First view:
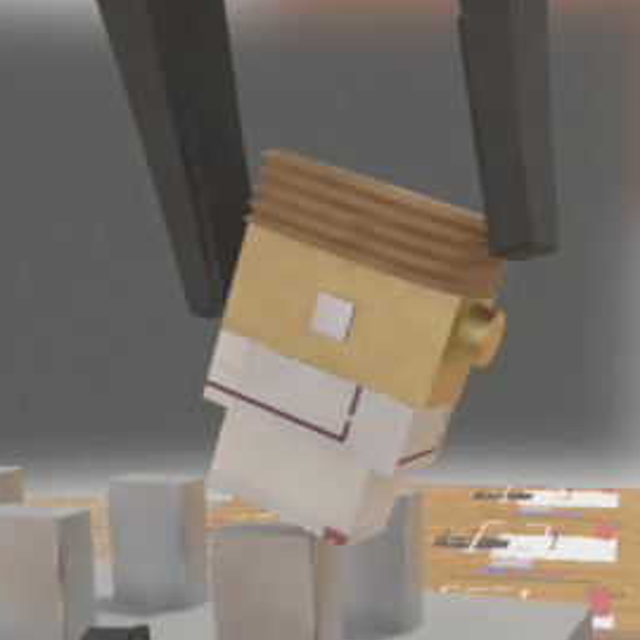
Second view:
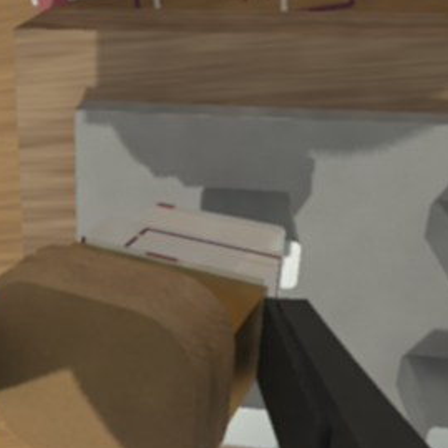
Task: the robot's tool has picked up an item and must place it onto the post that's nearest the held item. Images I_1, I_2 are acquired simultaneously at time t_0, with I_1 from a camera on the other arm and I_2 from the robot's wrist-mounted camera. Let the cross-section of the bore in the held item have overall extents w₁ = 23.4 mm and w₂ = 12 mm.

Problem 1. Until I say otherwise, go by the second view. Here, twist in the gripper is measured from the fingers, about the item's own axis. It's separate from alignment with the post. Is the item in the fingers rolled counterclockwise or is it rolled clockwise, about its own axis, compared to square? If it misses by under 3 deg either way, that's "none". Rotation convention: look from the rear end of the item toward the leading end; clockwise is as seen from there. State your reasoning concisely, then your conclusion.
Across its leading end, its midline runs from (154, 237) to (281, 266)
Square in the fingers, that would run from (154, 237) to (281, 266)
So it's rolled about 0°
Answer: none
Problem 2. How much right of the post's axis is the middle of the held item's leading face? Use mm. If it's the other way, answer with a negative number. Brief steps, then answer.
Leading end at (215, 251), post at (246, 262)
Gap along the axis ≈ 5.1 mm
Pushed straight on, it lands at (216, 241)
Its miss has a component of 30.1 px left
Scale that way ≈ 4.49 px/mm
Offset = 30.1 / 4.49 = 6.7 mm
Answer: -6.7
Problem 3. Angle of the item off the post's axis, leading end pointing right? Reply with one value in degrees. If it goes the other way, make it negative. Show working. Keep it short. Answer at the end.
Leading end at (215, 251)
50 mm back along its center line: (107, 364)
If it were straight, that would be at (211, 384)
The difference has a component of 104.7 px left
At about 6.13 px/mm, that's 104.7 / 6.13 = 17.1 mm
Its rear end leans asin(17.1 / 50) = 20° that way, so its leading end points right
Answer: 20
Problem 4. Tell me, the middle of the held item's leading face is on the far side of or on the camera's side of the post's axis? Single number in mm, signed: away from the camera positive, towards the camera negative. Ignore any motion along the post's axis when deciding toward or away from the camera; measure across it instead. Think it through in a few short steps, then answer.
The second view: leading end at (215, 251), post at (246, 262)
The first view: leading end at (296, 507), post at (274, 527)
Let g be the gap along the axis, d the offset away from the second view's camera, and s the offset to the right in the second view
s ≈ -6.7 mm
In the second view it looks -2.6 mm out along the axis: 0.44 g + 0.9 d + 0.04 s = -2.6
In the first view it looks 3.6 mm out along the axis: 0.98 g + 0.18 d + 0.08 s = 3.6
Solving: g = 5.2 mm, d = -5.1 mm
Answer: -5.1
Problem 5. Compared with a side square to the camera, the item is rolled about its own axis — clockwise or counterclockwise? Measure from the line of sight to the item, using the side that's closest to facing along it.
counterclockwise
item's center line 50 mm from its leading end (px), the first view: (381, 235)
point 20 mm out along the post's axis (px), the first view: (271, 422)
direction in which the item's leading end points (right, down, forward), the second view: [0.50, -0.35, 0.79]
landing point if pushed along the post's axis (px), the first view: (297, 534)
